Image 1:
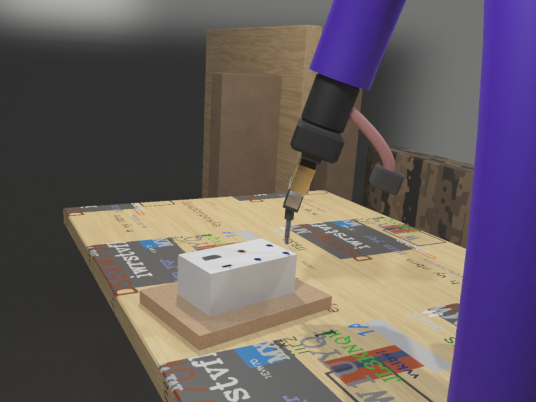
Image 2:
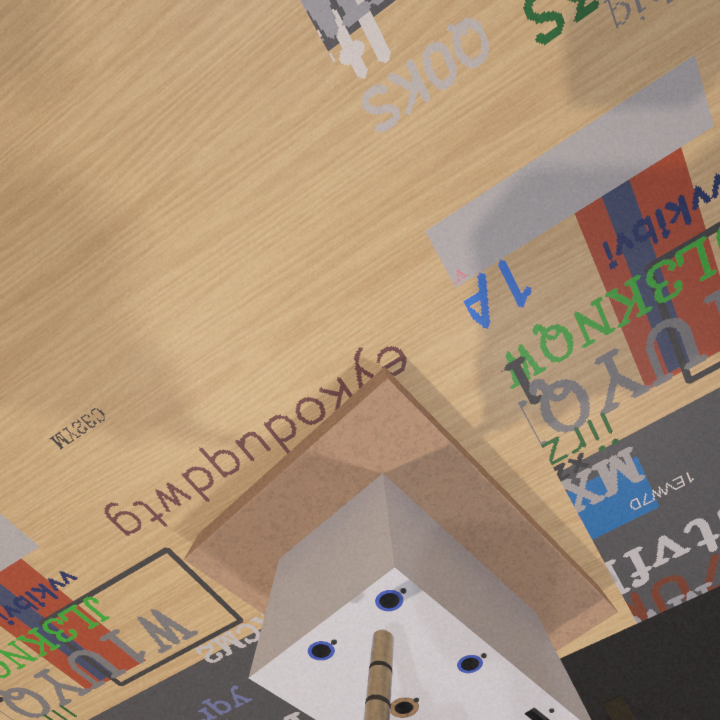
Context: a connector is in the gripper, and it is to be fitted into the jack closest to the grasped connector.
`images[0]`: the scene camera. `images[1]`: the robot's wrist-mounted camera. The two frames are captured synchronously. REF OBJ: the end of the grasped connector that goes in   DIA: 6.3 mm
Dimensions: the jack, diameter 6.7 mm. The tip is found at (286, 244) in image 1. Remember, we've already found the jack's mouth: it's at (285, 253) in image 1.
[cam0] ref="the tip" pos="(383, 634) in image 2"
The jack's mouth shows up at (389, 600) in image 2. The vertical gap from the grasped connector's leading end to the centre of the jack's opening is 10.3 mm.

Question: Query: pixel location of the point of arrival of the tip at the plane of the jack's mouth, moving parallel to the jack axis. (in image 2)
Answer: (381, 601)
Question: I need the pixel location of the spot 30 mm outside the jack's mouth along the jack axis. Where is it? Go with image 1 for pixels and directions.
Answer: (287, 229)
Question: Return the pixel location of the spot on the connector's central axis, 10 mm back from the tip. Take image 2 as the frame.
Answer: (380, 673)
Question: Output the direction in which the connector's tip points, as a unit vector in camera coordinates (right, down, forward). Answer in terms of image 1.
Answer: [-0.10, 0.99, 0.09]
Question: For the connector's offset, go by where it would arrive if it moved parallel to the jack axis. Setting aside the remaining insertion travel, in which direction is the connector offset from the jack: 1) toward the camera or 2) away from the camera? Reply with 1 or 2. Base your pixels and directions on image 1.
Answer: 2
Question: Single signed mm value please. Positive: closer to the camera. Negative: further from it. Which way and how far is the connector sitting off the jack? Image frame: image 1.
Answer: -2.7
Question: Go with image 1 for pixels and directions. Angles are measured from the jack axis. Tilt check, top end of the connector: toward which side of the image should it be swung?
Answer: Left
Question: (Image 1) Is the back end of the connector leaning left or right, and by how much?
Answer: Right, 2.0°
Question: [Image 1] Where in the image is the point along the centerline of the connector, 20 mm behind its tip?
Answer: (288, 227)
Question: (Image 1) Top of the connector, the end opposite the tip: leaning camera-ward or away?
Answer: Away
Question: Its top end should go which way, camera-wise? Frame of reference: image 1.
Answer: Toward the camera.
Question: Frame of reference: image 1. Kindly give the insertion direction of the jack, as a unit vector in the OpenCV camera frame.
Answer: [-0.05, 0.97, 0.25]
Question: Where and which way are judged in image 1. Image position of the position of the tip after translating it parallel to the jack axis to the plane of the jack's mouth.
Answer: (285, 252)
